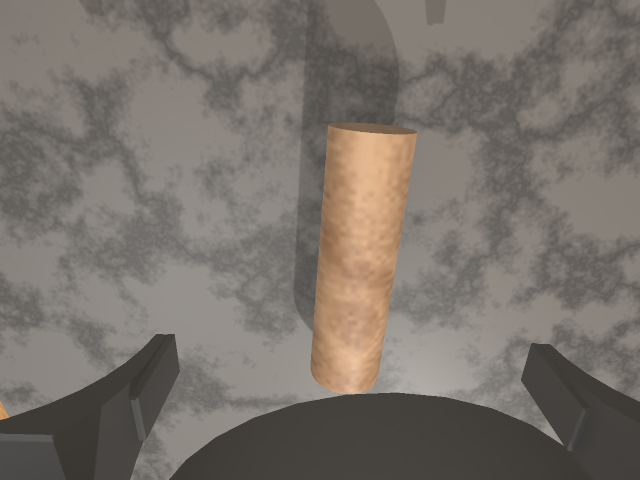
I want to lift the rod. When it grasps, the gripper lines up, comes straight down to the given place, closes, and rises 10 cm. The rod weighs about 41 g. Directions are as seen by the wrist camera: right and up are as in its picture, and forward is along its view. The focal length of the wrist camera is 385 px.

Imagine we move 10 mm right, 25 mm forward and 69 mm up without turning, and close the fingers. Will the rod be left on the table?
No

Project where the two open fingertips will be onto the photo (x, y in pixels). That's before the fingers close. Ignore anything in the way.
(232, 127) and (514, 135)

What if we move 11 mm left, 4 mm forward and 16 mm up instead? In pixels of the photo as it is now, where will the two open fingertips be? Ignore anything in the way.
(143, 291) and (478, 299)

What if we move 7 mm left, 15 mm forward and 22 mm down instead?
(174, 407) and (477, 415)
